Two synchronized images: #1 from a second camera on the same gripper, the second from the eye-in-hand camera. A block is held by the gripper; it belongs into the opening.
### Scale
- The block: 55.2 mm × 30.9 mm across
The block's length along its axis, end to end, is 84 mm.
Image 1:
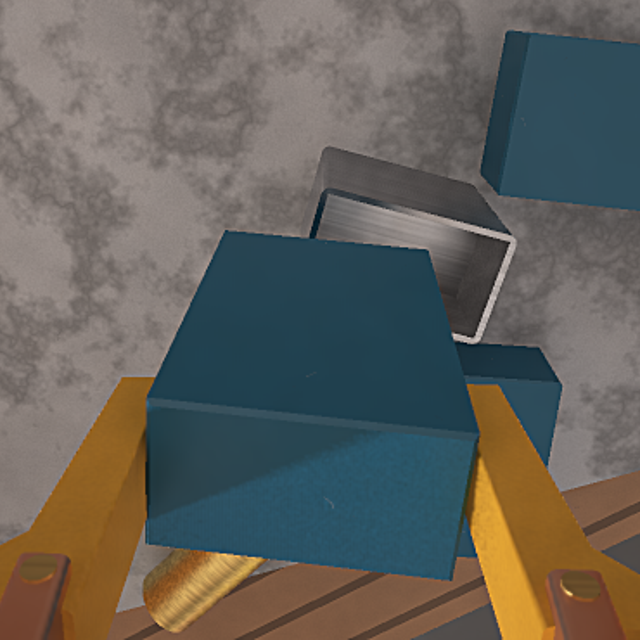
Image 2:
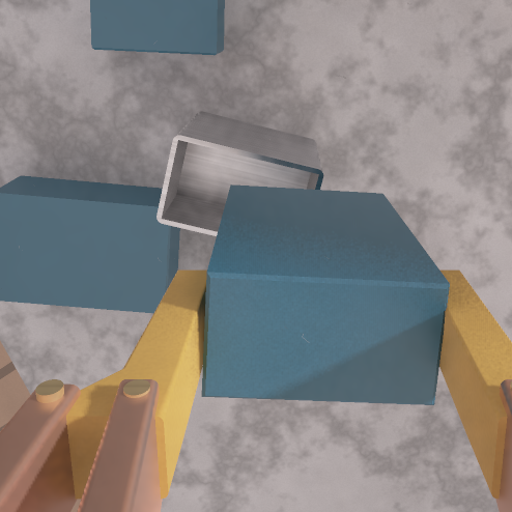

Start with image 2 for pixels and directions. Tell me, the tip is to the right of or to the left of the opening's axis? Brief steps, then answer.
Tip at (304, 229), opening at (239, 196)
Gap along the axis ≈ 29.2 mm
Pushed straight in, it lands at (302, 205)
Its miss has a component of 63.2 px to the right
Scale that way ≈ 2.42 px/mm
Offset = 63.2 / 2.42 = 26.1 mm
So: Right

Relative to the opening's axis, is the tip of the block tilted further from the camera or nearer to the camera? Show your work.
If it were straight, the block would be seen about 20° from end-on
It's seen about 18° from end-on
Its tail end leans 20 - 18 = 2° nearer to the camera, so its tip points further from the camera
So: Further

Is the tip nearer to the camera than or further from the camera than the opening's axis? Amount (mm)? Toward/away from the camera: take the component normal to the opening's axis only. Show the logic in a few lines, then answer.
Image 2: tip at (304, 229), opening at (239, 196)
Image 1: tip at (321, 290), opening at (403, 267)
Let g be the gap along the axis, d the offset away from image 2's camera, and s the offset to the right in image 2
s ≈ 26.1 mm
In image 2 it looks 5.5 mm out along the axis: 0.3 g + 0.94 d - 0.17 s = 5.5
In image 1 it looks 0.1 mm out along the axis: 0.37 g - 0.86 d - 0.36 s = 0.1
Solving: g = 28.8 mm, d = 1.4 mm
So: 1.4 mm further

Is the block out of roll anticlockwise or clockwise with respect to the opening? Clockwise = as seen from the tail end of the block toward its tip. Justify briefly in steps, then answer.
Across its tip, its midline runs from (231, 225) to (376, 233)
Matched to the opening, that would run from (233, 212) to (373, 245)
So it's rolled about 10° anticlockwise
So: Anticlockwise

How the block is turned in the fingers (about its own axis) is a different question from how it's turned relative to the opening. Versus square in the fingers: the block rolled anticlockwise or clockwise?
Clockwise
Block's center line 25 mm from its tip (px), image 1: (317, 332)
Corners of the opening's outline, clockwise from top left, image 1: (328, 193), (510, 242), (474, 338), (299, 292)
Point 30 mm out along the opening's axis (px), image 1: (413, 306)
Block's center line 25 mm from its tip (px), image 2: (308, 252)
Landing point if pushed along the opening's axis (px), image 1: (321, 254)

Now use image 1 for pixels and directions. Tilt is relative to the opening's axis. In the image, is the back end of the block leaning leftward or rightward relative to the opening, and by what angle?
Leftward, 2°

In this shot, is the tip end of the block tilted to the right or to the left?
It's tilted to the right.

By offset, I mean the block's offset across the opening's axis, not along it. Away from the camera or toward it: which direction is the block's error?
Toward the camera.

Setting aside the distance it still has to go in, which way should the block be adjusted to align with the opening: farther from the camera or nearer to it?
Farther
